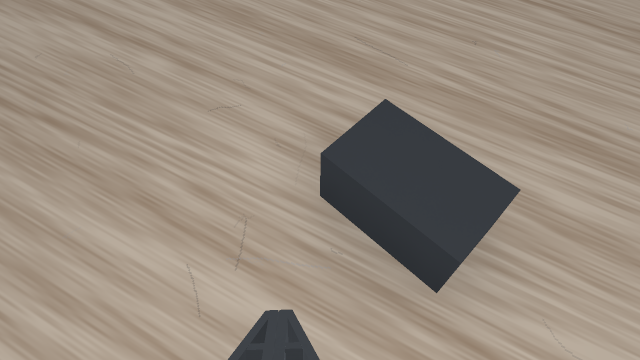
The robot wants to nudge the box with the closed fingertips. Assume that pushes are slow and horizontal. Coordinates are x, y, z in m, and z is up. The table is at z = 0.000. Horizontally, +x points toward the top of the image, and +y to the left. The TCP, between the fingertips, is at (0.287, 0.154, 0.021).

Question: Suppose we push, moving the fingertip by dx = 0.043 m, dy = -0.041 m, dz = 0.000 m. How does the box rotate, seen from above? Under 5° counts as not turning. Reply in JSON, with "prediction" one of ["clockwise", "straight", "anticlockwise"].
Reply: {"prediction": "straight"}
